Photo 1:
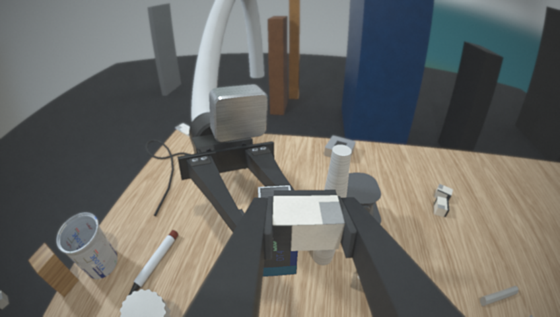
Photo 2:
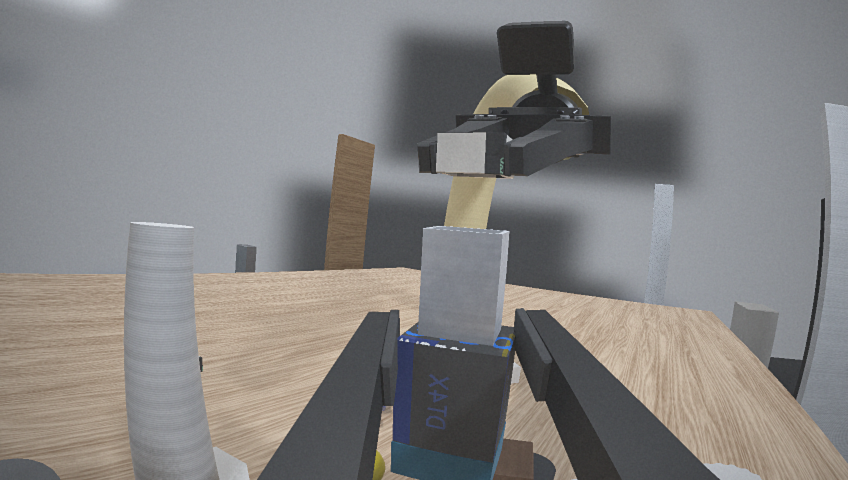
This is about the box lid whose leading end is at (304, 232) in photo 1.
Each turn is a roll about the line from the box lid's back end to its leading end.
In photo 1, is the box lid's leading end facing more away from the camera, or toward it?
away

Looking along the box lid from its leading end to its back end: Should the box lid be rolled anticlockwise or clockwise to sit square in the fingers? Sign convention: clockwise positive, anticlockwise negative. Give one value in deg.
-1
